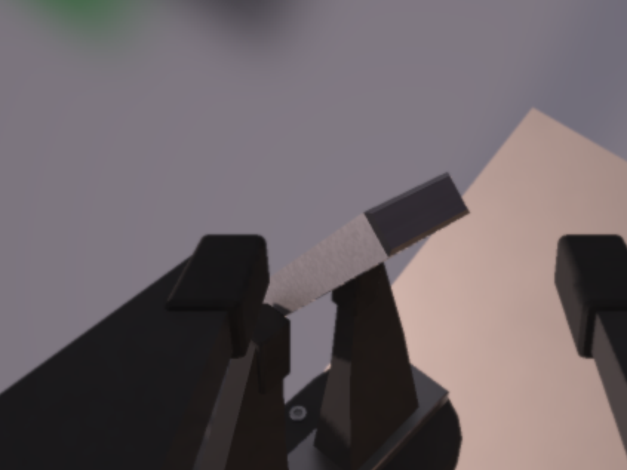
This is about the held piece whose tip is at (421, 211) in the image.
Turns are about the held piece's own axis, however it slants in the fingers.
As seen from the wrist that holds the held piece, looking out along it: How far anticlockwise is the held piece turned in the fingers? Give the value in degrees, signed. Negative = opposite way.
9

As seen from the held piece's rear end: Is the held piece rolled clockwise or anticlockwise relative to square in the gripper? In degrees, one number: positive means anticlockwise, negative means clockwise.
9

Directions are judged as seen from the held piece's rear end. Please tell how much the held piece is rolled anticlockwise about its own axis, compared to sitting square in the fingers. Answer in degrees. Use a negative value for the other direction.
9

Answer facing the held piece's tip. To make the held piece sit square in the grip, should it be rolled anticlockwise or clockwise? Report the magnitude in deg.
Anticlockwise, 9°
